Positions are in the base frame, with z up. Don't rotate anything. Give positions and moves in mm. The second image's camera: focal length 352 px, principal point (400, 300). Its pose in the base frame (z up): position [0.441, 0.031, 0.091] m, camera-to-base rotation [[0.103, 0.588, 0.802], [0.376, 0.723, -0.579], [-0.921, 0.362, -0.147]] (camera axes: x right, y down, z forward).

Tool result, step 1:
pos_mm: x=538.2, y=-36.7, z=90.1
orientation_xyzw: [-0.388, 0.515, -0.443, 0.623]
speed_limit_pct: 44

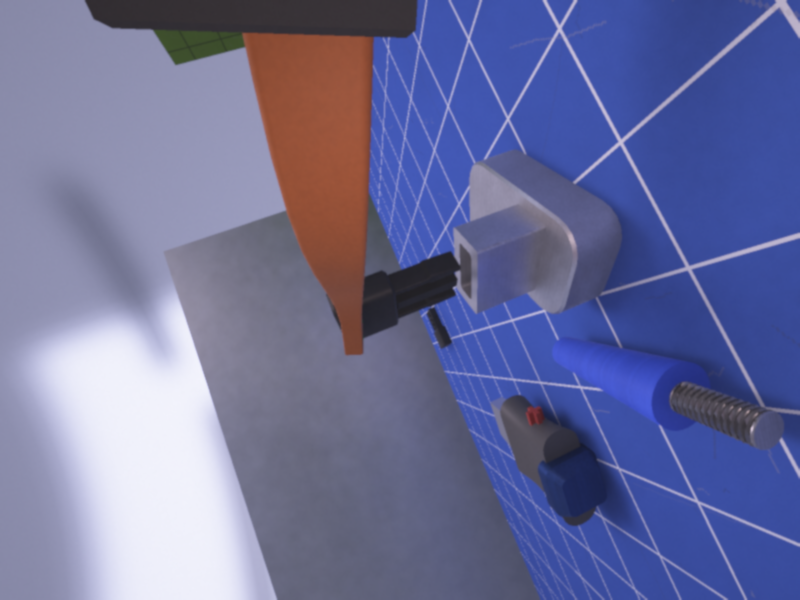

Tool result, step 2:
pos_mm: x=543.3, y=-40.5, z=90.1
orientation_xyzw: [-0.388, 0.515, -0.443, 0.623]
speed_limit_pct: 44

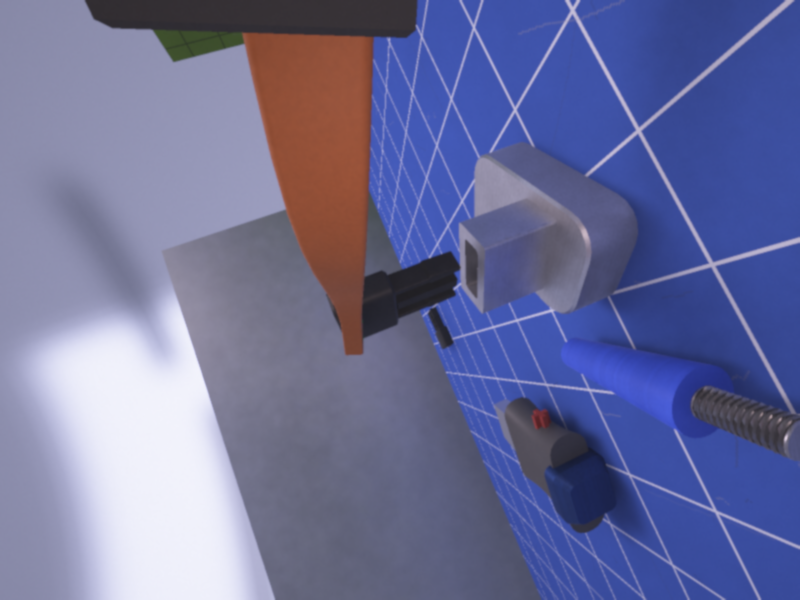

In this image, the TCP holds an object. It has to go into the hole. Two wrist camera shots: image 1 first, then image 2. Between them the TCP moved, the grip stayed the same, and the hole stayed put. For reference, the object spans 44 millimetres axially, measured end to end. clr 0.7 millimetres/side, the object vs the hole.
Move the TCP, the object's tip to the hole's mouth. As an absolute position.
x=542.5, y=-38.8, z=83.8
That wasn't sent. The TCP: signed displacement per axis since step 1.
x=5.1, y=-3.8, z=0.0
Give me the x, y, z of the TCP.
x=543.3, y=-40.5, z=90.1
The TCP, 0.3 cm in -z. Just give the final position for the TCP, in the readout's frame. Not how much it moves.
x=543.3, y=-40.5, z=87.1
